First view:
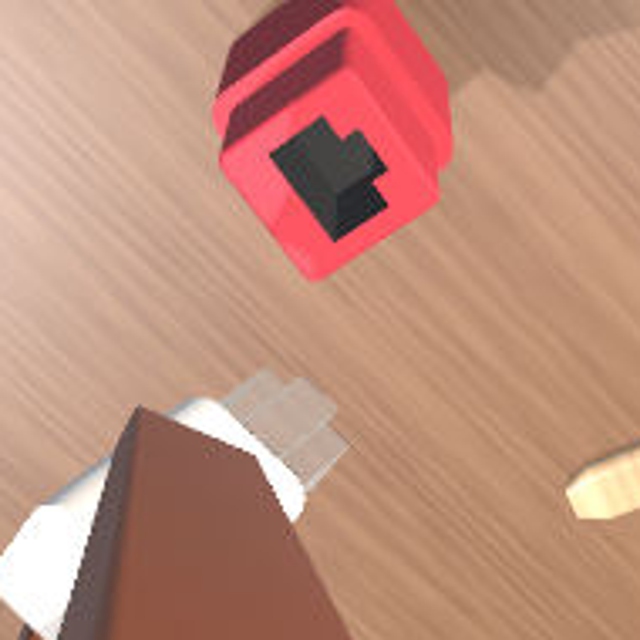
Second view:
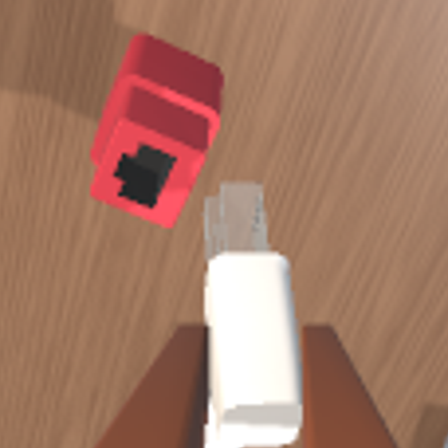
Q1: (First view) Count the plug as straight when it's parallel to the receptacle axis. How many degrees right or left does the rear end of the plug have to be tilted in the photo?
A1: 23° right.

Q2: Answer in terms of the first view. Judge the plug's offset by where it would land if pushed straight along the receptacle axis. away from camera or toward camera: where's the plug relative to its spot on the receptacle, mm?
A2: away from camera, 18.5 mm

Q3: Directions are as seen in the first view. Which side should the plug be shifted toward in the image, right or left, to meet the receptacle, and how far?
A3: Right, 1.5 mm

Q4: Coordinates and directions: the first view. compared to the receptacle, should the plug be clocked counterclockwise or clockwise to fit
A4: clockwise

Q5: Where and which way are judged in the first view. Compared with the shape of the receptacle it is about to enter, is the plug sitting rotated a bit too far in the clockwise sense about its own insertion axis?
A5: No

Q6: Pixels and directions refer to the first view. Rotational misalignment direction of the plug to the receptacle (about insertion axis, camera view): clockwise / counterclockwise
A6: counterclockwise
